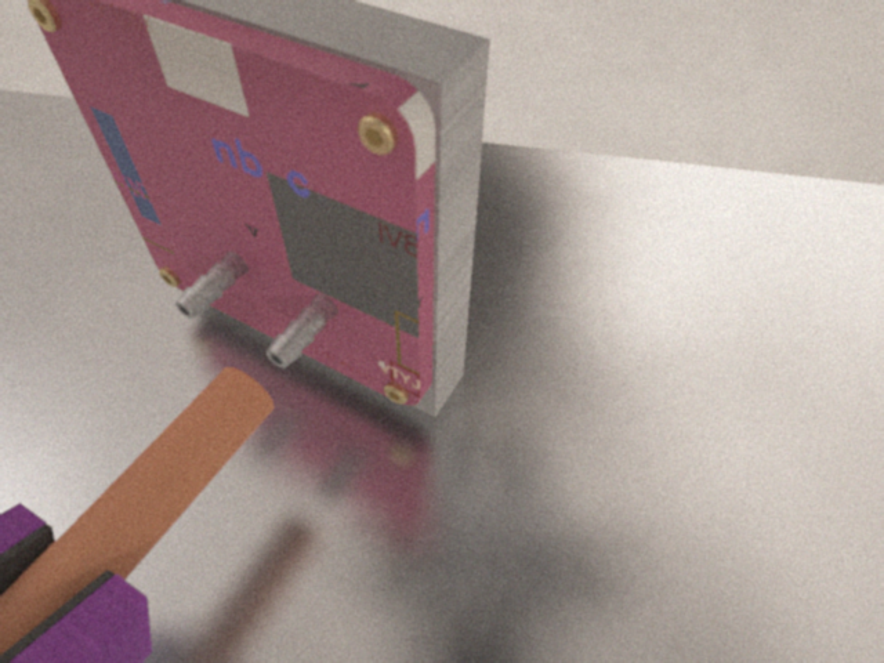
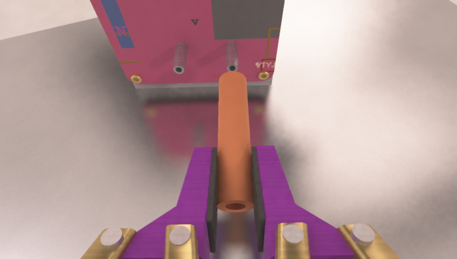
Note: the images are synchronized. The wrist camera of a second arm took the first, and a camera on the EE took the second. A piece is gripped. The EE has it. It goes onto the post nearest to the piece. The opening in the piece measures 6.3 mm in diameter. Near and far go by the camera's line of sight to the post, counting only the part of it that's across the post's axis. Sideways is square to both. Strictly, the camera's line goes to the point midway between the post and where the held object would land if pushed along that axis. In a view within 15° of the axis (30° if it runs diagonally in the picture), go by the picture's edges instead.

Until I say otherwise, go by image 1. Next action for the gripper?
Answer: It's lined up and straight, so guide it straight on.
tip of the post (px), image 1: (276, 359)
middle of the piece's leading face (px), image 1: (249, 388)
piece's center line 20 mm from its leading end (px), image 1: (167, 477)
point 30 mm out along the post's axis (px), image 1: (156, 489)
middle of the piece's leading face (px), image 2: (232, 80)
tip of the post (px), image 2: (232, 68)
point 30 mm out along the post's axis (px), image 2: (233, 124)
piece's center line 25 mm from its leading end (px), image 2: (233, 129)
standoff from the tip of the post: 0.0075 m
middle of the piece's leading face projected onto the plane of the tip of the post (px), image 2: (232, 68)
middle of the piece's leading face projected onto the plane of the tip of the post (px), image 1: (276, 359)
